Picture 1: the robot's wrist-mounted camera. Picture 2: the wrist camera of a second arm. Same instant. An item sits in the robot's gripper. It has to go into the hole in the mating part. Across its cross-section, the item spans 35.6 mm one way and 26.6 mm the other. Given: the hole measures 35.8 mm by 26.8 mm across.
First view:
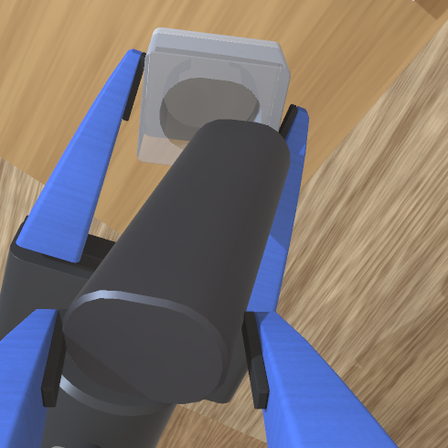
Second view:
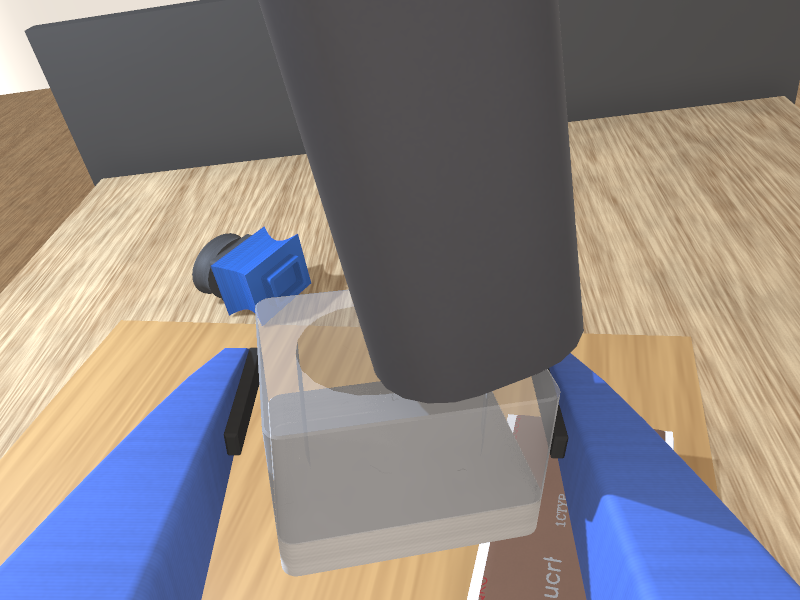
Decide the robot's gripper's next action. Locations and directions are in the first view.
Tilt the item's back end 12 degrees right and 4 degrees to the far side, pivoting on its tip. Turn it 5 degrees clockwise, as seen from its back end. Move the item 9.4 mm left and 12.7 mm to the near side. Then push it straight in.
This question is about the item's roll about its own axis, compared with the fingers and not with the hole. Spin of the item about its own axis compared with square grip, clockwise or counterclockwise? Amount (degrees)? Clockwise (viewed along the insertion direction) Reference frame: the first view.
0 degrees
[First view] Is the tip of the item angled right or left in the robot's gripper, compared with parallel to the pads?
right
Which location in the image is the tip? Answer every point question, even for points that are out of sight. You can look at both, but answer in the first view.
[239, 156]
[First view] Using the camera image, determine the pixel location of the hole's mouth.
[210, 117]
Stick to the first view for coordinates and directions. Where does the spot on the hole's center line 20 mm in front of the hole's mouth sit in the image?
[210, 139]
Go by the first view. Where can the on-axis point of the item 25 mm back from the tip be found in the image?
[225, 184]
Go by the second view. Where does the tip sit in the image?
[477, 341]
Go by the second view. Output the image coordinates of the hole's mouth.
[395, 343]
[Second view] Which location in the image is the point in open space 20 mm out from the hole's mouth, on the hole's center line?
[395, 245]
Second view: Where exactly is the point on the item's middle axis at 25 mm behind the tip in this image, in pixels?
[451, 210]
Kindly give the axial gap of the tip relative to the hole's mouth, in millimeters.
6.2
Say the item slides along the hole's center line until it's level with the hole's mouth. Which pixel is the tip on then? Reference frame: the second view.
[474, 370]
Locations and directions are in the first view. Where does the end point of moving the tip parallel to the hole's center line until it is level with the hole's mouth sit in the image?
[238, 149]
